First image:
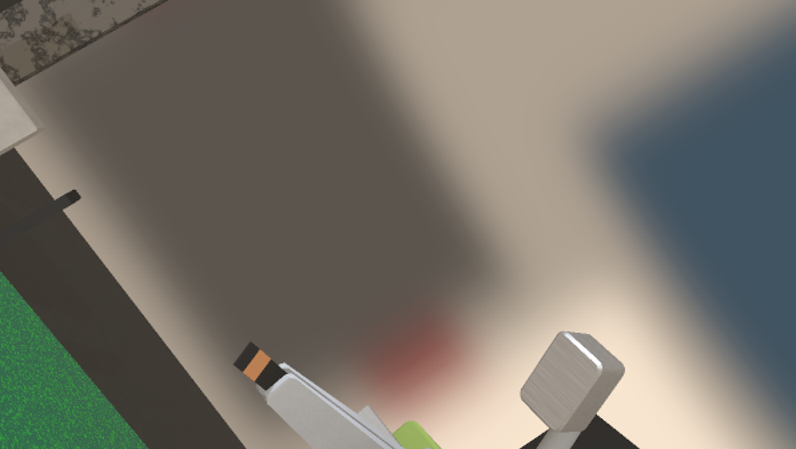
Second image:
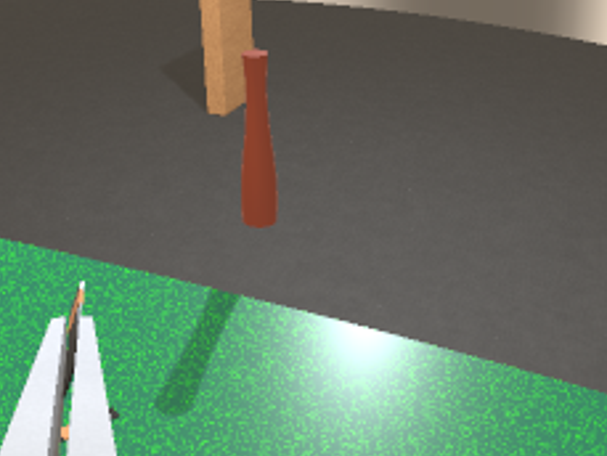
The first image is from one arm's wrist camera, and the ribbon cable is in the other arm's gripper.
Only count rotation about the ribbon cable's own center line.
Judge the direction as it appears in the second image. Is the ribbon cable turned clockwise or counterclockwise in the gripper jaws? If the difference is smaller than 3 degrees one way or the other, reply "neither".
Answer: clockwise
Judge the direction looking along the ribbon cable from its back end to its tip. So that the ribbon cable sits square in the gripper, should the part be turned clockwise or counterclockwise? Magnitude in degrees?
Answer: 18 degrees counterclockwise
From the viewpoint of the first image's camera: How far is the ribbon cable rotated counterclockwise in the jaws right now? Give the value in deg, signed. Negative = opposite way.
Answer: 18
